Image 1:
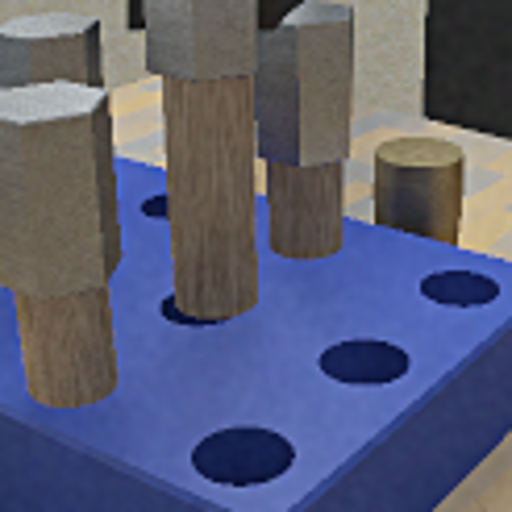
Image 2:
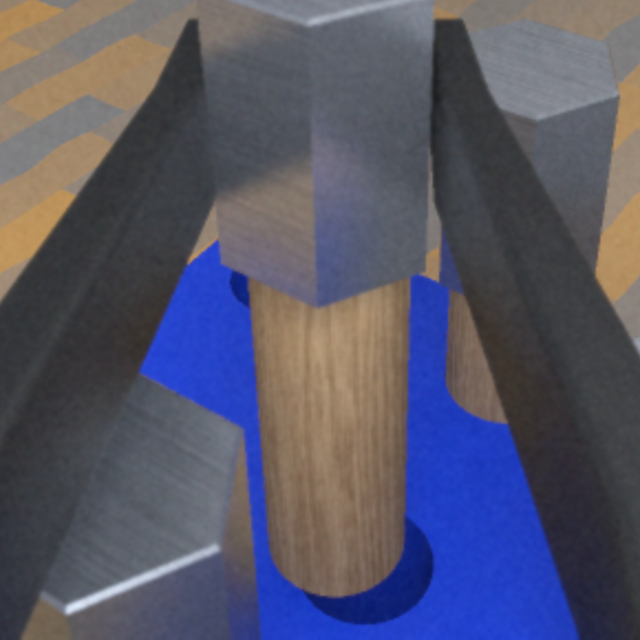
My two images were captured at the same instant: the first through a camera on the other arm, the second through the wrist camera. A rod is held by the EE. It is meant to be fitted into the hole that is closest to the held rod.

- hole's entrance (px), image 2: x=364, y=562
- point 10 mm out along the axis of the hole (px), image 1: x=199, y=272
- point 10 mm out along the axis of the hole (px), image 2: x=364, y=523
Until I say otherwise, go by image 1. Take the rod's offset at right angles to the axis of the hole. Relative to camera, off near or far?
Near
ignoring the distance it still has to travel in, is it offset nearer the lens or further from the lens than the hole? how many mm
nearer the lens, 3.1 mm
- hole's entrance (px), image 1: x=201, y=305
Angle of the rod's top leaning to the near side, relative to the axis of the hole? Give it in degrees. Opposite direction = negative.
0
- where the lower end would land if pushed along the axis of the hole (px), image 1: x=217, y=310
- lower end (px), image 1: x=216, y=299
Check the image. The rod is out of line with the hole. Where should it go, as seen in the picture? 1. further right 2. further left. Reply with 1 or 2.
2
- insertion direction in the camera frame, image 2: [0.00, 0.83, 0.56]
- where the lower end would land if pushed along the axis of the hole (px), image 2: x=337, y=548
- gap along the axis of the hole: 3.4 mm
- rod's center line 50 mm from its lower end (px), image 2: x=330, y=310
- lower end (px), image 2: x=336, y=536
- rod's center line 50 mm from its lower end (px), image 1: x=208, y=120
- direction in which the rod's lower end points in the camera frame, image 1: [-0.03, 0.89, 0.45]
